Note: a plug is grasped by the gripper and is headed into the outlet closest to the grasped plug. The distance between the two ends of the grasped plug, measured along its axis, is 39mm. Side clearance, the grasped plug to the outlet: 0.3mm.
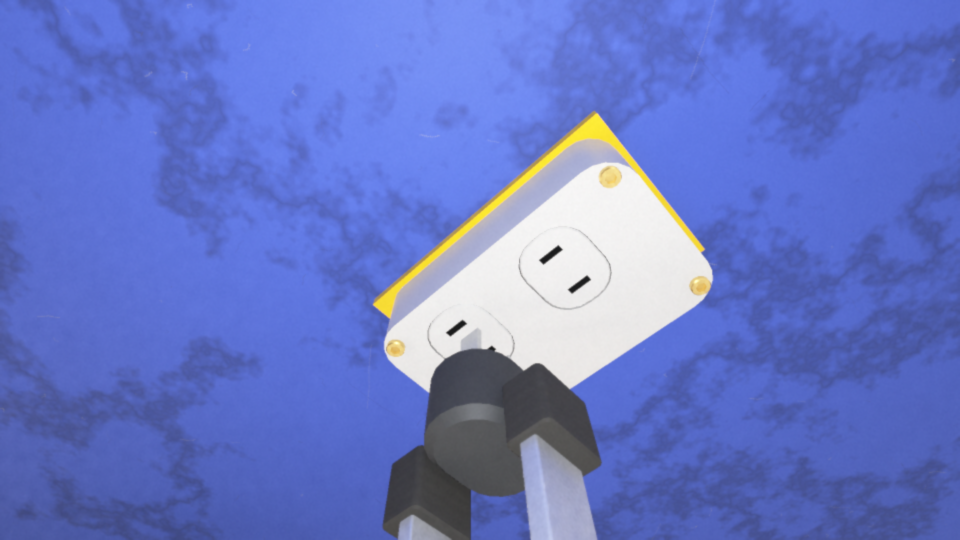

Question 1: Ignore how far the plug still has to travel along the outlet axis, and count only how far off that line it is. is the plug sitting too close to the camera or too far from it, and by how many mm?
too close to the camera, 3.2 mm
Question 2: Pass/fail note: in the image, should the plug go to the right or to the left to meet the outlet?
To the left
